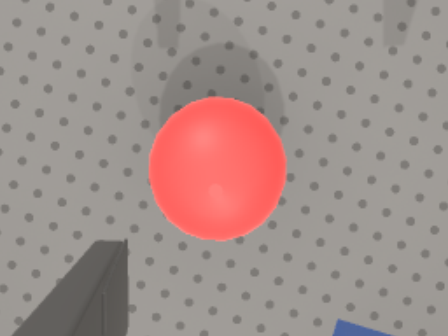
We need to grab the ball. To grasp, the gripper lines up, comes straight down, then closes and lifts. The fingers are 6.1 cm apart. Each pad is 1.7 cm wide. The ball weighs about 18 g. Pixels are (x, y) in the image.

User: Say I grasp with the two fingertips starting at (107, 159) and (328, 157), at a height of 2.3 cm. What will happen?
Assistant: It's held firmly, and lifts cleanly.
